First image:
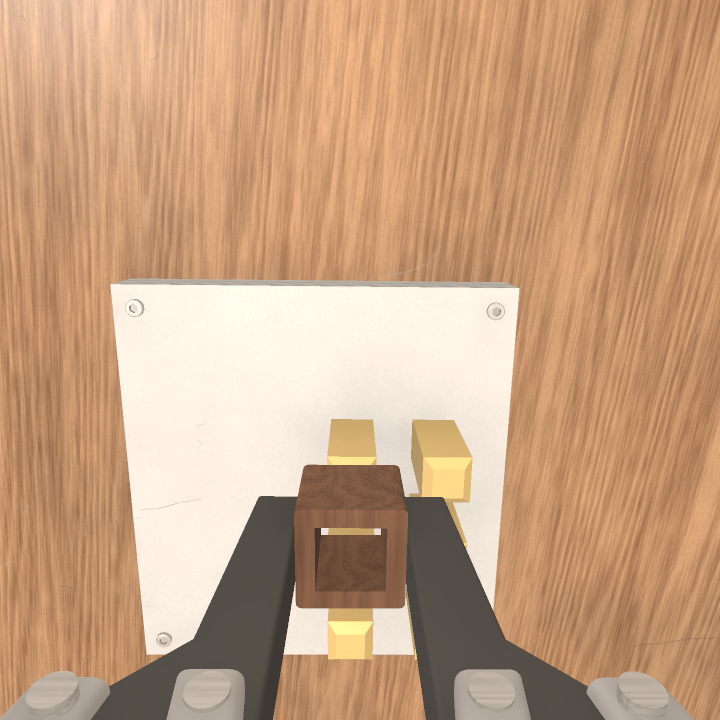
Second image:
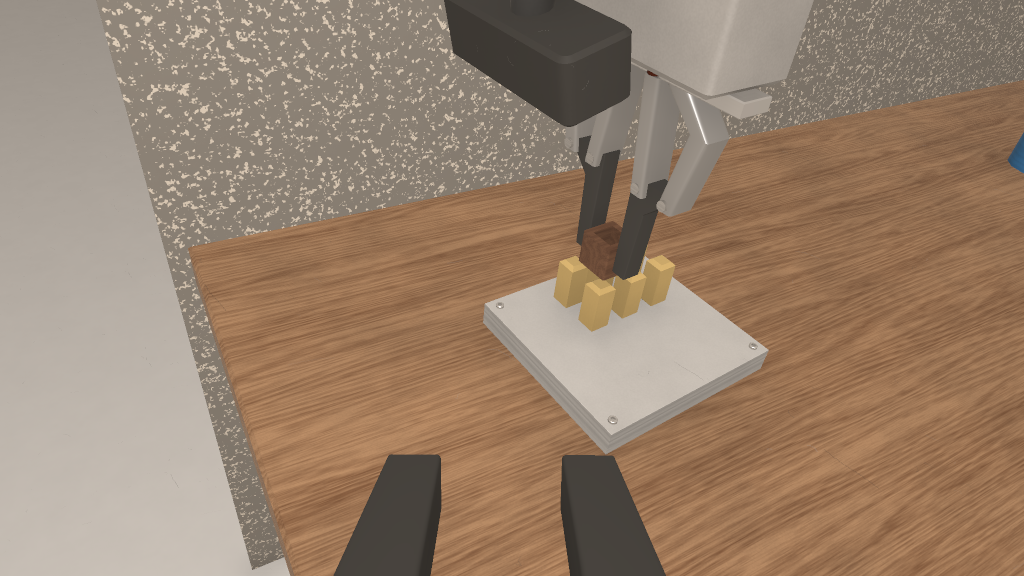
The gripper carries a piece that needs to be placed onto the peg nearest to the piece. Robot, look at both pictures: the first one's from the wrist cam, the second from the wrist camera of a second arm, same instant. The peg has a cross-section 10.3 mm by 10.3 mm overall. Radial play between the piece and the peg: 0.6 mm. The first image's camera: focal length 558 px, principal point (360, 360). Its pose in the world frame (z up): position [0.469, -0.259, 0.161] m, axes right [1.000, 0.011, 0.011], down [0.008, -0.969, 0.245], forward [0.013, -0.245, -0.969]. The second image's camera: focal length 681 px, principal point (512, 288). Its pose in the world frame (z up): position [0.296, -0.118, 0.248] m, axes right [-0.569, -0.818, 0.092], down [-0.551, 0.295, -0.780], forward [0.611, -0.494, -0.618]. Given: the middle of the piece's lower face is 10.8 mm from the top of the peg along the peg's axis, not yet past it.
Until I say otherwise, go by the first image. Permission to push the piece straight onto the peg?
Yes. It's lined up and straight, so guide it straight on.
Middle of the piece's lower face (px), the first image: (351, 507)
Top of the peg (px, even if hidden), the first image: (351, 483)
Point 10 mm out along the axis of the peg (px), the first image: (351, 507)
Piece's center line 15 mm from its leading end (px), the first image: (350, 554)
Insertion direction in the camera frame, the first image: [-0.01, -0.25, 0.97]
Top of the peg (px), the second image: (601, 283)
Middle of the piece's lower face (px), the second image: (604, 265)
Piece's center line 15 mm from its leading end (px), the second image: (610, 238)
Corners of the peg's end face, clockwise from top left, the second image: (591, 281), (602, 277), (611, 285), (600, 289)
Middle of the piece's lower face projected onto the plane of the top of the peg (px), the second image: (600, 283)
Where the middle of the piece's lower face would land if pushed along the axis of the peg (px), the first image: (351, 481)
